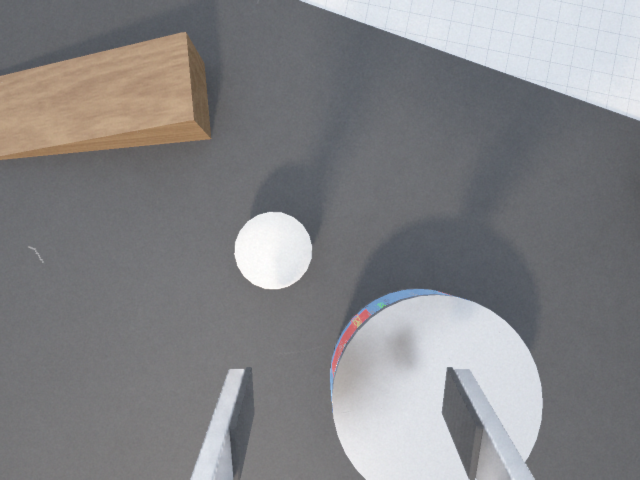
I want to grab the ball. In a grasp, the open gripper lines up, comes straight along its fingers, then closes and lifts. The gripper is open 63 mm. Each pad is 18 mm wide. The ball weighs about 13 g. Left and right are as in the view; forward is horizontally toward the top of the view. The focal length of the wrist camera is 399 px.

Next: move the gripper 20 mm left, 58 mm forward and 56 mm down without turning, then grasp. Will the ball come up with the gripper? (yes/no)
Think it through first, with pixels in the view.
Open fingertips: (232, 226) and (364, 227)
Their height above the table: 9 mm
Way in: clear.
The fingers overlap it by 29 mm from their tips.
Width at the pads: 34 mm
Once gripped, the pads press on it head-on.
Weight: about 13 g
Center of mass: (273, 250)
The pads can hold that.
Answer: yes
